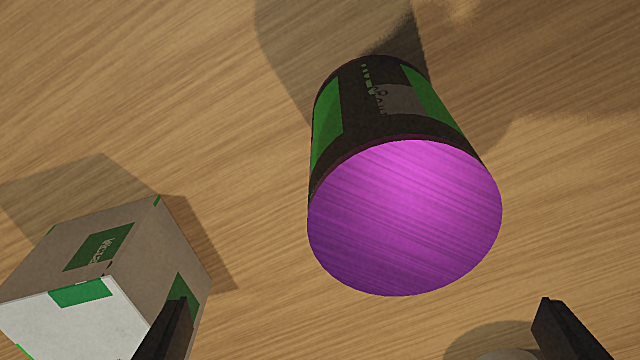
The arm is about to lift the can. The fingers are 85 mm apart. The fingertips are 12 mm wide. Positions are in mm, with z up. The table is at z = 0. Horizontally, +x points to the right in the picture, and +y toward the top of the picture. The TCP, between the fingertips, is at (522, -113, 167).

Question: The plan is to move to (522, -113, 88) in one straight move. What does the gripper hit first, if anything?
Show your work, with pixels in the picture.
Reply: Path of the gripper's tip: (362, 312) to (346, 160)
Height above the table: 167 mm to 88 mm
After 58 mm, a finger hits the can at (471, 175).
Answer: The can
